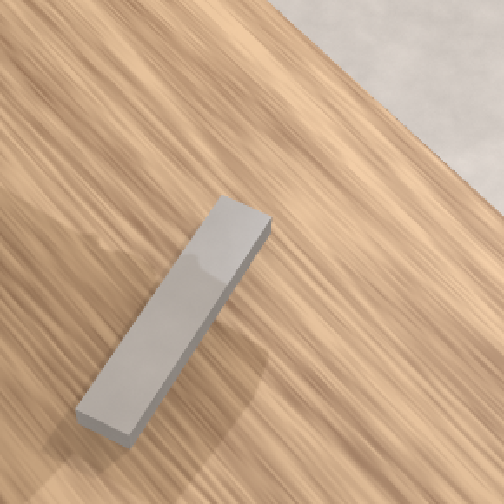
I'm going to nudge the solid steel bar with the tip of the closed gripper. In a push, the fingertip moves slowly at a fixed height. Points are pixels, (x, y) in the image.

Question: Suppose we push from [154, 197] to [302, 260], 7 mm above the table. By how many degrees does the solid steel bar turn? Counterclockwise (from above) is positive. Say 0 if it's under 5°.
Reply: -37
